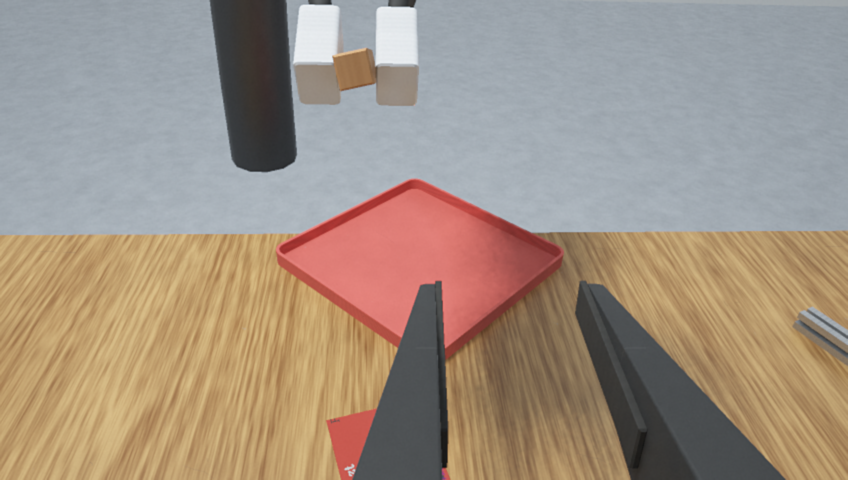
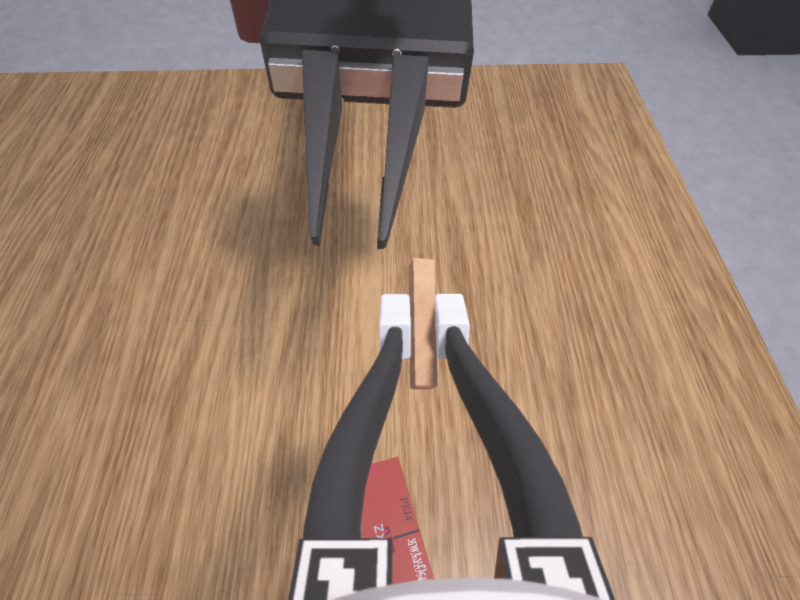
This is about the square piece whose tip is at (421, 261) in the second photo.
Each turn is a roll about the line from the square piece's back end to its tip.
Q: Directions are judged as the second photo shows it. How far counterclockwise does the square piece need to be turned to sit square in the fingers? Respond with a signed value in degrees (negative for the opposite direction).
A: 13
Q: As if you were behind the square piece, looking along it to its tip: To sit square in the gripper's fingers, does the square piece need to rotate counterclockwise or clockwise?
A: counterclockwise
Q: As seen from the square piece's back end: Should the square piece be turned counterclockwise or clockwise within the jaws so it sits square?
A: counterclockwise
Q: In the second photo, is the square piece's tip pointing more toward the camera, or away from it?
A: away
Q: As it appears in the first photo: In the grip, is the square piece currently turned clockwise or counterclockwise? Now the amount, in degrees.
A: 13° counterclockwise
